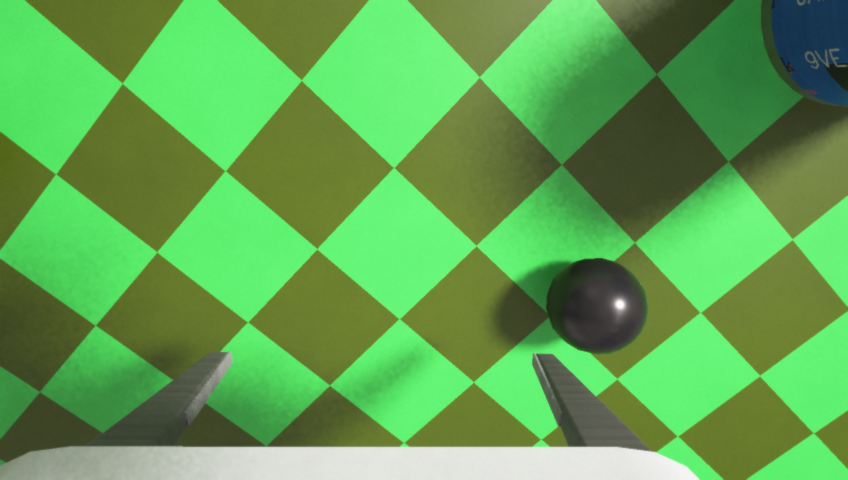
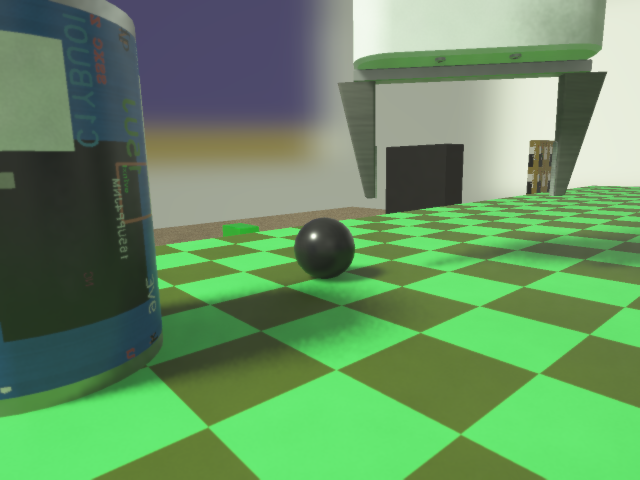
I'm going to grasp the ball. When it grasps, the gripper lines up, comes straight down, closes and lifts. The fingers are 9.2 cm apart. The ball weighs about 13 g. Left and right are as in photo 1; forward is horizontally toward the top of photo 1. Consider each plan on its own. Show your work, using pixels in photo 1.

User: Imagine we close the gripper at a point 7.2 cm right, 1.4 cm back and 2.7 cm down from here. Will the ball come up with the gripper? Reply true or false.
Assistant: Open fingertips: (459, 348) and (704, 349)
Their height above the table: 1.8 cm
Way in: clear.
The fingers overlap it by 0.7 cm from their tips.
They only catch its edge, so the first finger pushes it aside.
Answer: false

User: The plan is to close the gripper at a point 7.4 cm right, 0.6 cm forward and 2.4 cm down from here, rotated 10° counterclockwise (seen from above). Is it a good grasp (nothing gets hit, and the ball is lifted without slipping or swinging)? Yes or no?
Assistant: Open fingertips: (468, 324) and (728, 283)
Their height above the table: 2.1 cm
Way in: clear.
The fingers overlap it by 1.4 cm from their tips.
Width at the pads: 3.2 cm
Once gripped, the pads press on it about 10° from head-on.
Weight: about 13 g
Center of mass: (595, 305), 0.2 cm horizontally from the middle of where it's gripped
The pads can hold that.
Answer: Yes
